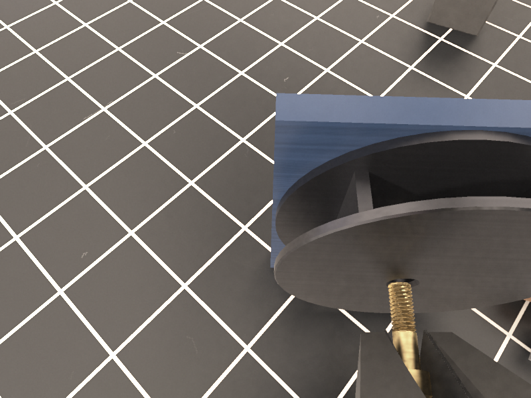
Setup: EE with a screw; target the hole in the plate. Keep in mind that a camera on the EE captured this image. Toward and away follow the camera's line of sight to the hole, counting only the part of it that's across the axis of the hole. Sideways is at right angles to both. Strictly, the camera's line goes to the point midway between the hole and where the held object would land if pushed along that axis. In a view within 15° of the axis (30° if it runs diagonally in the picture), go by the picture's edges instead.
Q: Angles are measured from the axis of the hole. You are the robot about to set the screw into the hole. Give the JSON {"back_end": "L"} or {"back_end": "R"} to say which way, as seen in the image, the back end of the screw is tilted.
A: {"back_end": "L"}
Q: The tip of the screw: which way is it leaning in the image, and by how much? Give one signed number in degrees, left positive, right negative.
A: -2°
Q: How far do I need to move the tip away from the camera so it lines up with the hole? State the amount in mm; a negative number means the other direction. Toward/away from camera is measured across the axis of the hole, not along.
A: 0
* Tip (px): [399, 284]
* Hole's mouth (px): [402, 283]
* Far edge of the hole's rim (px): [403, 287]
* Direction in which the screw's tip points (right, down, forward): [0.08, -0.86, 0.50]
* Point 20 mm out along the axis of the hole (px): [415, 364]
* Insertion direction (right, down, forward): [0.04, -0.86, 0.50]
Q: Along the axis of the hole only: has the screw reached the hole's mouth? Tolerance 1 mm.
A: Yes
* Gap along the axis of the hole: 0 mm
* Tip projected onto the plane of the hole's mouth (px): [399, 284]
